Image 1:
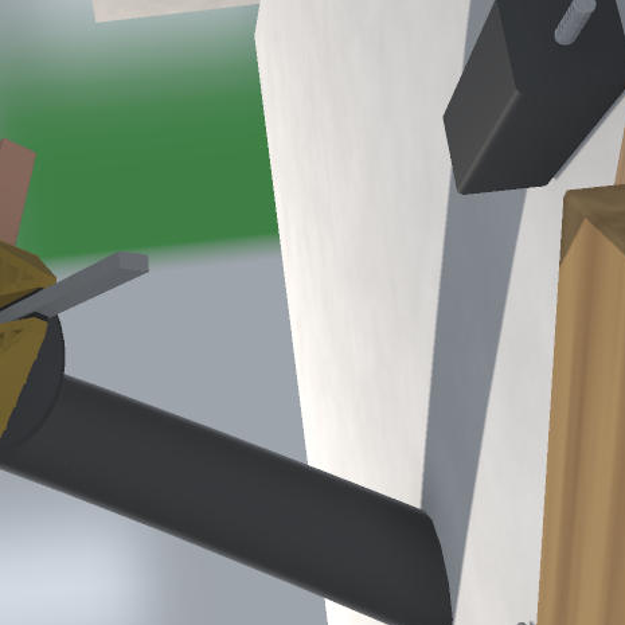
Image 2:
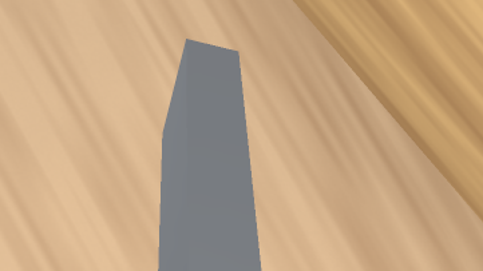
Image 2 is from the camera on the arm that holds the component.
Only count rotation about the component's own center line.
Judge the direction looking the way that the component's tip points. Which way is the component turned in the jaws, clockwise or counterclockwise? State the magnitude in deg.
Clockwise, 15°

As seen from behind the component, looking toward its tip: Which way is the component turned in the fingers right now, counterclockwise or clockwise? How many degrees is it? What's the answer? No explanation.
Clockwise, 15°

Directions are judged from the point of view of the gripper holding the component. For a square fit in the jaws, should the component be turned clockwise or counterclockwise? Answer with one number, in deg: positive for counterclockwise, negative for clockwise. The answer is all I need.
15

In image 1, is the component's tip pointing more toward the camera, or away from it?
Toward
